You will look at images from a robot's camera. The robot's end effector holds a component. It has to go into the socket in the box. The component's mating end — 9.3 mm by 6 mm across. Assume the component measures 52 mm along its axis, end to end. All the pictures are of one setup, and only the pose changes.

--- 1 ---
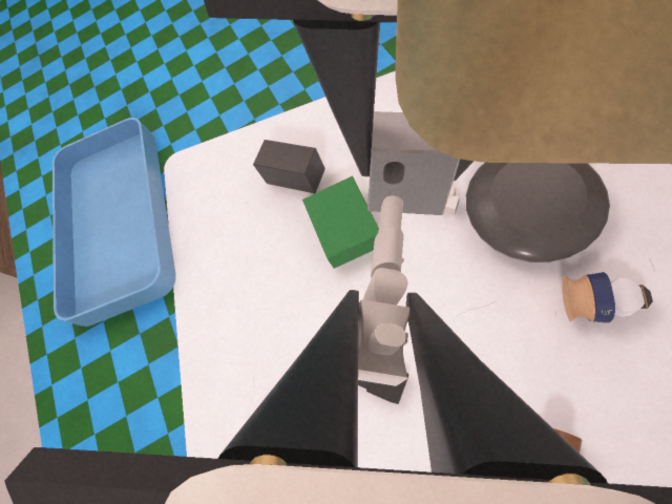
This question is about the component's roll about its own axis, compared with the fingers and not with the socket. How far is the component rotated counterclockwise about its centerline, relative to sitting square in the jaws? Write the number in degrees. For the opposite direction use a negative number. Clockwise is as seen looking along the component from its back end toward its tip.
-7
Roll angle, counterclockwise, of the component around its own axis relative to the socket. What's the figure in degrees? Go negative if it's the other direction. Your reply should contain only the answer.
-7
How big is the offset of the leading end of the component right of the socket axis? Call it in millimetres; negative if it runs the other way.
-0.4
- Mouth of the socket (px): (393, 173)
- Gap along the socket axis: 10.5 mm

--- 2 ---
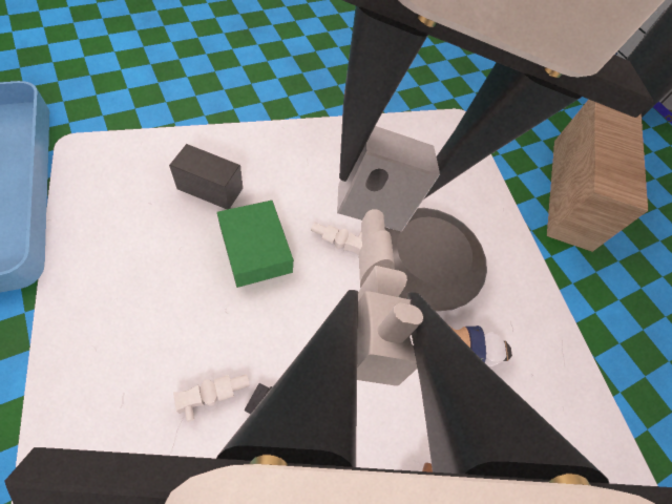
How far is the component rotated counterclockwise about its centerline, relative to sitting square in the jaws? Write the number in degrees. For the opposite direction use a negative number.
-19
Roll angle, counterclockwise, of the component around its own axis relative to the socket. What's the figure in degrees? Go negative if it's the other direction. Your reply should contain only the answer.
0
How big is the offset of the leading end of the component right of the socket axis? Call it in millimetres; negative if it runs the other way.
-2.0
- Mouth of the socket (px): (376, 180)
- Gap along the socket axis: 15.8 mm

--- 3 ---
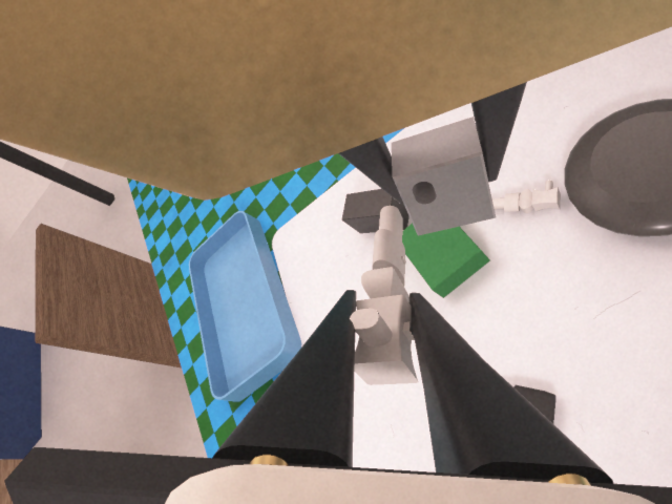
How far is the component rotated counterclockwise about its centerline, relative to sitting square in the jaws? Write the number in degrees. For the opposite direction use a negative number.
24
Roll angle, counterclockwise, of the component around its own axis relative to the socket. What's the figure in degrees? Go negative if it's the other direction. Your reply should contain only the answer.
1
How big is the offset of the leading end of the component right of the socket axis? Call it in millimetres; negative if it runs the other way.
-10.6
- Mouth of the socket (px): (424, 193)
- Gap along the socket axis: 5.4 mm

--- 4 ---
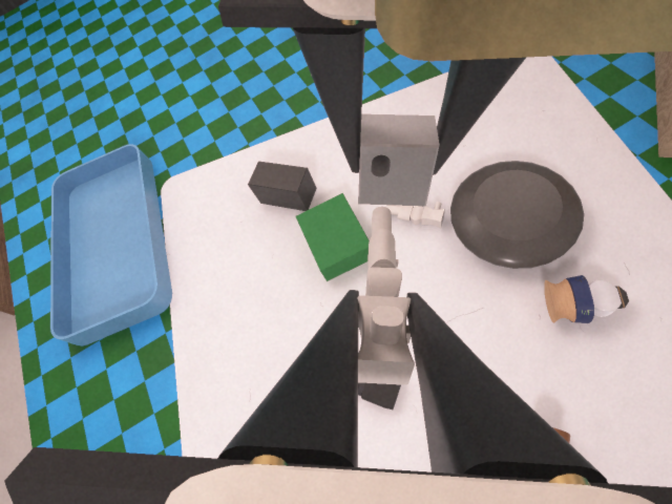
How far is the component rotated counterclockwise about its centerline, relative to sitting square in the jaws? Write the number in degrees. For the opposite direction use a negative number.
0
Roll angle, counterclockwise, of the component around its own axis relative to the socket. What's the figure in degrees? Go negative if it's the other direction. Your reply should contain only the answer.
0
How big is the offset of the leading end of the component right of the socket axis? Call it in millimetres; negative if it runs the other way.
0.0
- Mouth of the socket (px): (380, 166)
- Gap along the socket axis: 24.5 mm

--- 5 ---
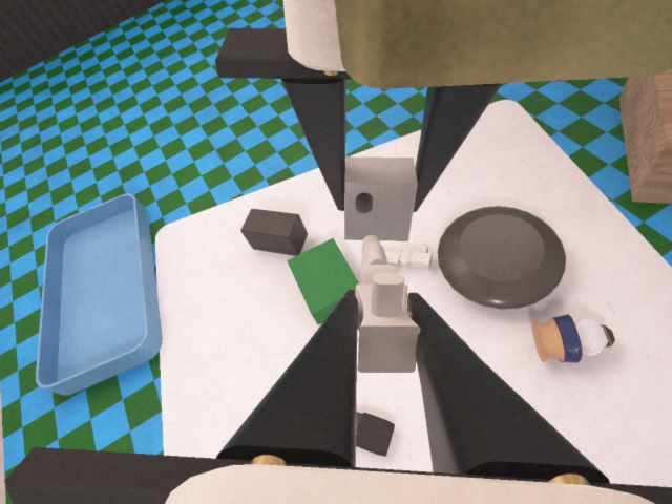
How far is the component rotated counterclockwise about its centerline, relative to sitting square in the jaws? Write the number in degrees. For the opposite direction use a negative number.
0
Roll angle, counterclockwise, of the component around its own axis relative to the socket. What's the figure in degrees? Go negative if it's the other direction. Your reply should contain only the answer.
0
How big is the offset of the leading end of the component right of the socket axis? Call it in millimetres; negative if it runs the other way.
2.0
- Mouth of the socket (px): (364, 203)
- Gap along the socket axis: 24.2 mm

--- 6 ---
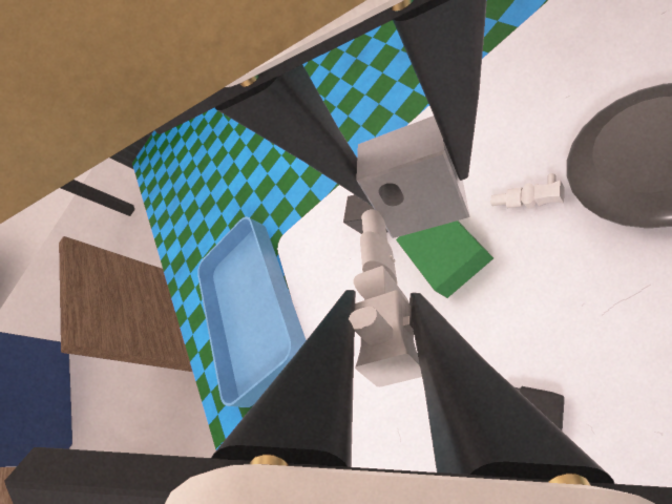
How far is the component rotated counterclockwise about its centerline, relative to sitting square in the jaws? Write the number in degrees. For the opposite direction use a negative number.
28
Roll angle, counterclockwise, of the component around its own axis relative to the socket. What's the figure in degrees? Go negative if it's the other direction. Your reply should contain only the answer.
2
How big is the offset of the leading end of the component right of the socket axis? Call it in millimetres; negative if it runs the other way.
-5.7
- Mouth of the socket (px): (391, 194)
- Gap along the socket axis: 1.4 mm
